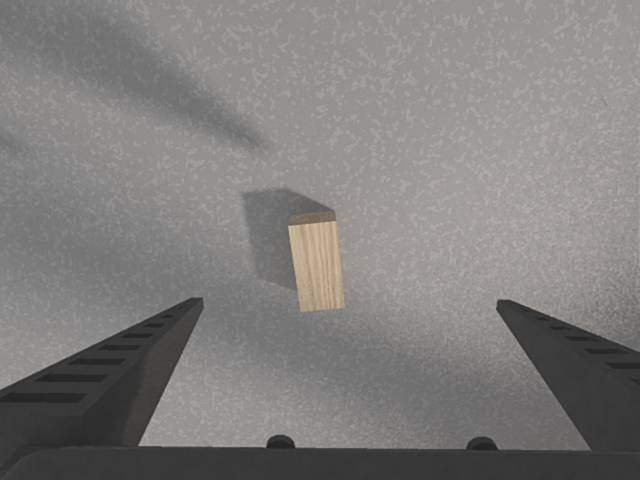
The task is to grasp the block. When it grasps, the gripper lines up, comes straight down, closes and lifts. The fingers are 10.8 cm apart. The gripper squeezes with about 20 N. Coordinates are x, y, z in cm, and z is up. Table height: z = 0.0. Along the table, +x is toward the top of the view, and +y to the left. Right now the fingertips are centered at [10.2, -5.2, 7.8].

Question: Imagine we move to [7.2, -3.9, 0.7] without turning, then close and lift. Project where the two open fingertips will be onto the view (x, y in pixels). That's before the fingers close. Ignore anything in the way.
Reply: [225, 288] and [409, 289]

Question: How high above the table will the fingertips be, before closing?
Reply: 0.7 cm

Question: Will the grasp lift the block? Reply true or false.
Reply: true

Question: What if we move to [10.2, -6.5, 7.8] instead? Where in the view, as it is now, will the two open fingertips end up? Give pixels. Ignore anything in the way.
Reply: [239, 302] and [533, 304]

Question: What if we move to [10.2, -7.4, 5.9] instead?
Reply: [270, 279] and [527, 281]
